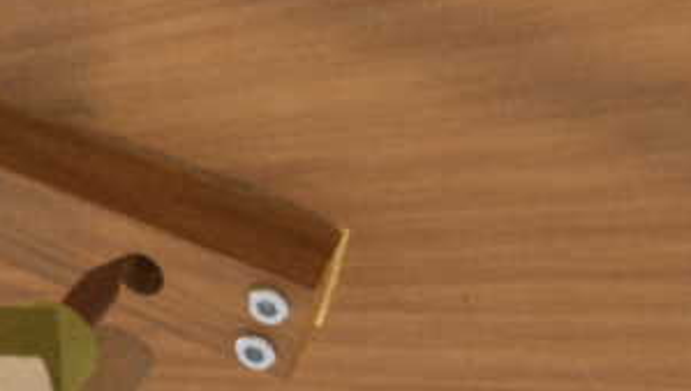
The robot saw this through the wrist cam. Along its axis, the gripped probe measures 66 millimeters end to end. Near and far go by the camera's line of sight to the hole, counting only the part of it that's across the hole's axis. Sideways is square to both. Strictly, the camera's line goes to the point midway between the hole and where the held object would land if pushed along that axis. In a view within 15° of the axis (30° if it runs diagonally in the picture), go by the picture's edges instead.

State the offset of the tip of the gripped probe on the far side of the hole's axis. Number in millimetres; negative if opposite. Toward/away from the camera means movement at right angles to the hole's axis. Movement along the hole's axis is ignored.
-9.1

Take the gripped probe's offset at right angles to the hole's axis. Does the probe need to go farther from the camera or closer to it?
Farther from the camera, by 9.1 mm.

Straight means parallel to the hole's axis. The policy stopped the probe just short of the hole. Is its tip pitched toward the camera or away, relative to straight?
Its tip is pitched away from the camera.

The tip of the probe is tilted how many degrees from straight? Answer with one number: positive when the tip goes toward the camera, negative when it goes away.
-5.2°
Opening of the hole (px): (140,274)
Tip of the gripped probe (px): (123,258)
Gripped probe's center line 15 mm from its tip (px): (79,311)
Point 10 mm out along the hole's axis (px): (114,313)
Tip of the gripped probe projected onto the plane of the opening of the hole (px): (148,223)
